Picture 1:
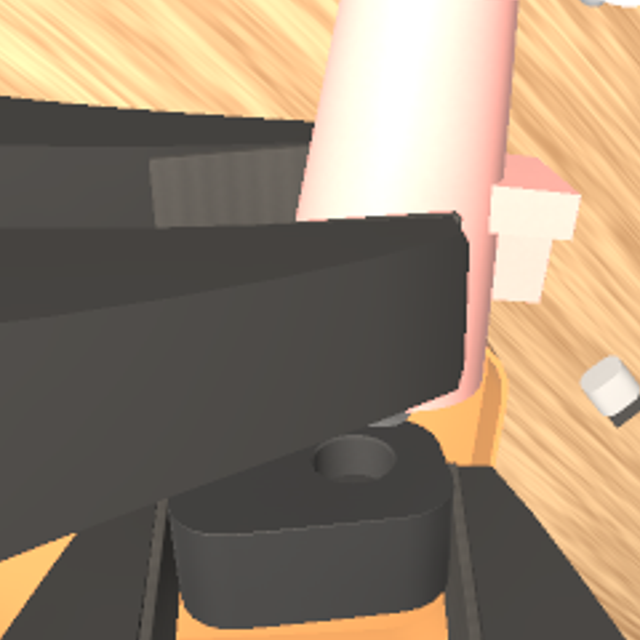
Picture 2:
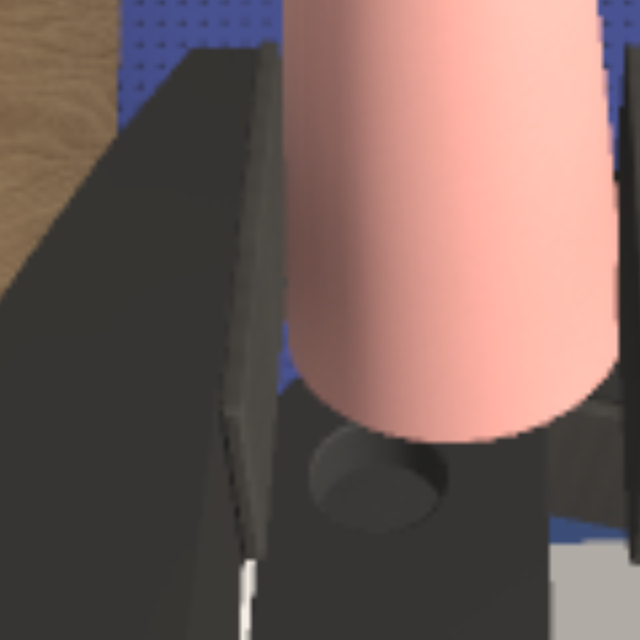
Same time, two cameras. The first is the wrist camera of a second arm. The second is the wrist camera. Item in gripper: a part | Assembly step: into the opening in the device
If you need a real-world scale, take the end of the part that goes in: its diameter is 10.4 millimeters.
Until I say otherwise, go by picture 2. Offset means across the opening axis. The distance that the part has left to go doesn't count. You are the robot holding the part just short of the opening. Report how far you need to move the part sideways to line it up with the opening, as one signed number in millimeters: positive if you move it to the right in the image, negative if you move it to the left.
-6.5 mm
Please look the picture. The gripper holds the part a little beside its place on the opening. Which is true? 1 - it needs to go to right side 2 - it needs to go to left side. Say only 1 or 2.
2
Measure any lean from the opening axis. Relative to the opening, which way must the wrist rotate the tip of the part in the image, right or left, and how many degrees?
Left, 2 degrees
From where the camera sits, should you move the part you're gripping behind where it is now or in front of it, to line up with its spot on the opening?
In front
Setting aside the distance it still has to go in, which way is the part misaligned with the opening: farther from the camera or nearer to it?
Farther
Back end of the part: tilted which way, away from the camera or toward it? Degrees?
Away from the camera, 9°
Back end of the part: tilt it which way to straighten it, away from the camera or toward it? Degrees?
Toward the camera, 9°
